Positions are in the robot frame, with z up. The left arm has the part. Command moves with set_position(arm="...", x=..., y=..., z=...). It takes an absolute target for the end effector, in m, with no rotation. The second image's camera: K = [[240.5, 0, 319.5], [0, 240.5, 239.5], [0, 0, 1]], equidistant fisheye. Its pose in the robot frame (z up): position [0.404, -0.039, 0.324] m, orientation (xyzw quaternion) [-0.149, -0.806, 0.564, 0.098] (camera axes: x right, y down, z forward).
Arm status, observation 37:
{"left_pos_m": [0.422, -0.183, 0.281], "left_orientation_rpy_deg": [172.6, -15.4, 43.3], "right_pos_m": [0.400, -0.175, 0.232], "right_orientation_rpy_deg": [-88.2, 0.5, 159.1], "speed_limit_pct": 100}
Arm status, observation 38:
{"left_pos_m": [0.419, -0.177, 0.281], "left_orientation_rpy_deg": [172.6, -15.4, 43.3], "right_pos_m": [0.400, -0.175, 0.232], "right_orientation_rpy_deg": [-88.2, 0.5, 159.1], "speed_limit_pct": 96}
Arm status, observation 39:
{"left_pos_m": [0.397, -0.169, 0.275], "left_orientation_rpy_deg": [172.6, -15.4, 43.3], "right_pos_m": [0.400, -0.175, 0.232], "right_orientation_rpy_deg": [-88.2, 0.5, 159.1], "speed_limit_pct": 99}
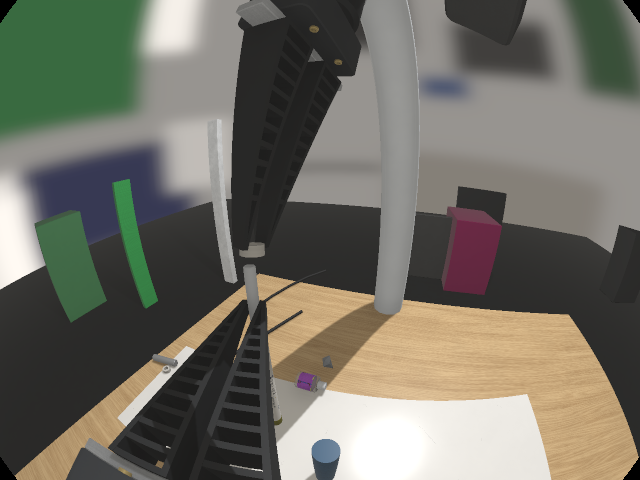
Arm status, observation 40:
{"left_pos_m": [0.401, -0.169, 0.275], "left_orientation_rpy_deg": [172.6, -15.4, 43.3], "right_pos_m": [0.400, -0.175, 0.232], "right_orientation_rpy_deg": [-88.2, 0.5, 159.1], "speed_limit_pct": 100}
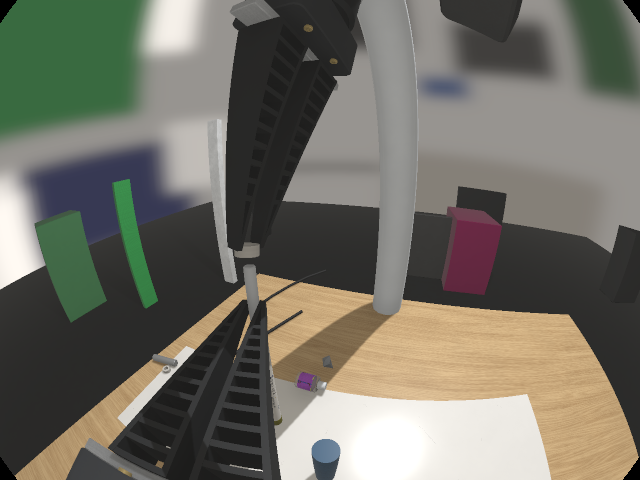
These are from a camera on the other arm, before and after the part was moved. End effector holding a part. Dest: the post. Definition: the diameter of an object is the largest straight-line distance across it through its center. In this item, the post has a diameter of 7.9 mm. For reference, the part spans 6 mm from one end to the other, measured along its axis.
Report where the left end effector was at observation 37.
[0.422, -0.183, 0.281]
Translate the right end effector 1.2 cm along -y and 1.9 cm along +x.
set_position(arm="right", x=0.419, y=-0.187, z=0.232)
